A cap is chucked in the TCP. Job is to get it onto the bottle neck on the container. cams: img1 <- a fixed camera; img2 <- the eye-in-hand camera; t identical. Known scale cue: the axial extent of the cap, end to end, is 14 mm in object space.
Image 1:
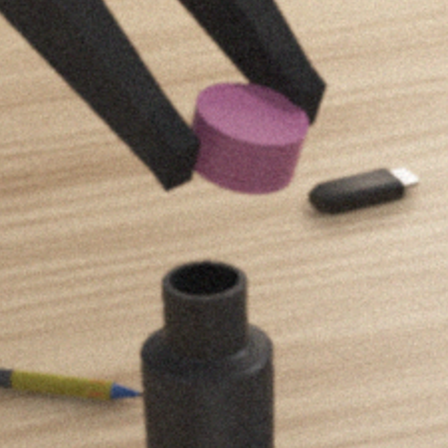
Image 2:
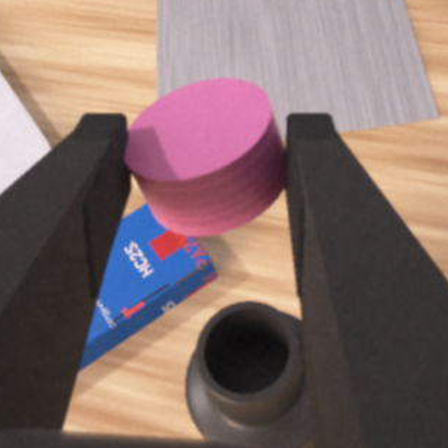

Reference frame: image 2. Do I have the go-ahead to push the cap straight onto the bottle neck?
Not yet. Tilt the cap's tail end 3° to the right and 16° nearer to the camera, pivoting on its bottom. Shift the cap 0.0064 m to the left and 0.0179 m nearer to the camera. Then slide it straight on.

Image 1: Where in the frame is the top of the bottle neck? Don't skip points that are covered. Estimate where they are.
(204, 279)

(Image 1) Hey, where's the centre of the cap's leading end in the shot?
(238, 163)

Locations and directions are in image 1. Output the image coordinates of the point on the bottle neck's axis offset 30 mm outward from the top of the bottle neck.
(200, 176)

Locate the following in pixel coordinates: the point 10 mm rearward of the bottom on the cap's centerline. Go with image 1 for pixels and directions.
(248, 128)

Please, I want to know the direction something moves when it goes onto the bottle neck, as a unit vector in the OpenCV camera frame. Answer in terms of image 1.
[0.05, 0.80, 0.60]

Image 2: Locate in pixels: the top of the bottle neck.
(246, 349)

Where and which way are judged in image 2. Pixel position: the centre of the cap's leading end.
(219, 181)

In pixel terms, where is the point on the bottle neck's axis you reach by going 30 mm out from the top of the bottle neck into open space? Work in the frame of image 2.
(224, 296)

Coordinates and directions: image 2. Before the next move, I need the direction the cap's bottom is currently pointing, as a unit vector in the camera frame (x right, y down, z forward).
[0.28, 0.74, 0.61]

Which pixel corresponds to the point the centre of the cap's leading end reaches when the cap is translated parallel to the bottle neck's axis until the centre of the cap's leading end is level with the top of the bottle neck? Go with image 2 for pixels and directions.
(248, 271)

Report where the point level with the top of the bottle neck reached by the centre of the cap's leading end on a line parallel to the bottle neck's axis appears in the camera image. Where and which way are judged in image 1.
(241, 306)

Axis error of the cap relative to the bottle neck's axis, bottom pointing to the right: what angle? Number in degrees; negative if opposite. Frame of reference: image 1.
-15

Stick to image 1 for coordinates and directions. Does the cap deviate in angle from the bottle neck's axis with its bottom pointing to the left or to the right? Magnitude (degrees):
left, 15°

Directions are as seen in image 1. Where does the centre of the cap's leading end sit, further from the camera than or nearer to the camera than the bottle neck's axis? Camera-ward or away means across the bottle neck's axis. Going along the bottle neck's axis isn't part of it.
nearer

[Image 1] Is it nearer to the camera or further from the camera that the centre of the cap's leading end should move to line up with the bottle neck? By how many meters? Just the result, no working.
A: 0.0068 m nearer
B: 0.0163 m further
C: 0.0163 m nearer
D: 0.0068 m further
B
